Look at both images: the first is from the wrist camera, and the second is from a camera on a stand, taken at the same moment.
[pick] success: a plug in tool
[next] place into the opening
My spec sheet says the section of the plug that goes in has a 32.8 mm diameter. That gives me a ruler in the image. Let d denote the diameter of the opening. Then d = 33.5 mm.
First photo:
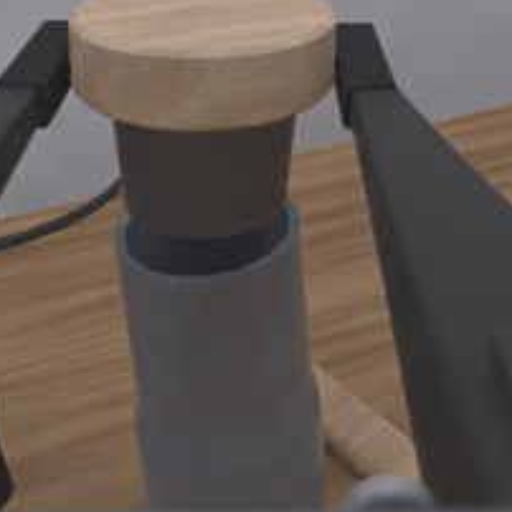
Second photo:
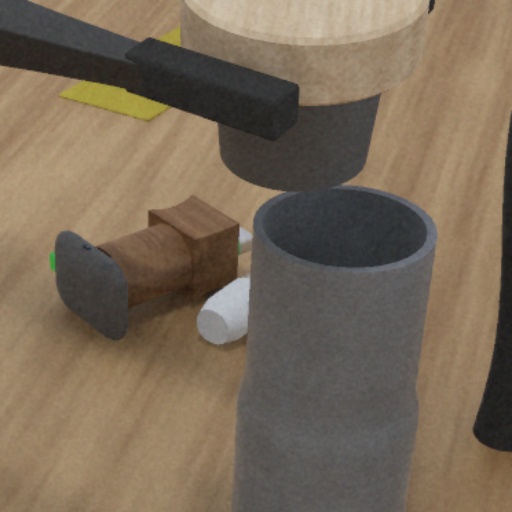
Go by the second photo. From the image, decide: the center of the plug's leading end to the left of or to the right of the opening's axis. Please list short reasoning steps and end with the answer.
Bottom at [293, 151], opening at [344, 226]
Gap along the axis ≈ 14.0 mm
Pushed straight in, it lands at [288, 213]
Its miss has a component of 56.8 px to the left
Scale that way ≈ 4.88 px/mm
Offset = 56.8 / 4.88 = 11.6 mm
Final answer: left

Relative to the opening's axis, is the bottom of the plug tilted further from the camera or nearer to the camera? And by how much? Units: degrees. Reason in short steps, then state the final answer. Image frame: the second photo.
Bottom at [293, 151]
30 mm back along its center line: [302, 13]
If it were straight, that would be at [303, 7]
The difference has a component of 5.5 px nearer to the camera
At about 1.86 px/mm, that's 5.5 / 1.86 = 3.0 mm
Its upper end leans asin(3.0 / 30) = 6° that way, so its bottom points further from the camera
Final answer: further, 6 deg

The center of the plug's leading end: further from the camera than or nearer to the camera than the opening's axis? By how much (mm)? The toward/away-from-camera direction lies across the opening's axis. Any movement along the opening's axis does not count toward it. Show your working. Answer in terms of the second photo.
The second photo: bottom at [293, 151], opening at [344, 226]
The first photo: bottom at [205, 195], opening at [207, 225]
Let g be the gap along the axis, d the offset away from the second photo's camera, and s the offset to the right in the second photo
s ≈ -11.6 mm
In the second photo it looks 14.0 mm out along the axis: 0.88 g + 0.47 d + 0.01 s = 14.0
In the first photo it looks 0.3 mm across the axis (right is positive): -0.94 d - 0.34 s = 0.3
Solving: g = 14.0 mm, d = 3.9 mm
Final answer: further, 3.9 mm

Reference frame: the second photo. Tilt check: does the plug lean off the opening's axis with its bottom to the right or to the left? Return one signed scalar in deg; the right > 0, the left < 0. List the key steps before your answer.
Bottom at [293, 151]
30 mm back along its center line: [302, 13]
If it were straight, that would be at [303, 7]
The difference has a component of 0.4 px to the right
At about 5.32 px/mm, that's 0.4 / 5.32 = 0.1 mm
Its upper end leans asin(0.1 / 30) = 0° that way
Final answer: 0
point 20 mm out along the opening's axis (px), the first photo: [197, 136]
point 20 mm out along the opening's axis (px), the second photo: [353, 136]
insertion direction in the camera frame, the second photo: [0.00, 0.82, 0.57]
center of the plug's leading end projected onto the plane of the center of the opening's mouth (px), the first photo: [213, 260]
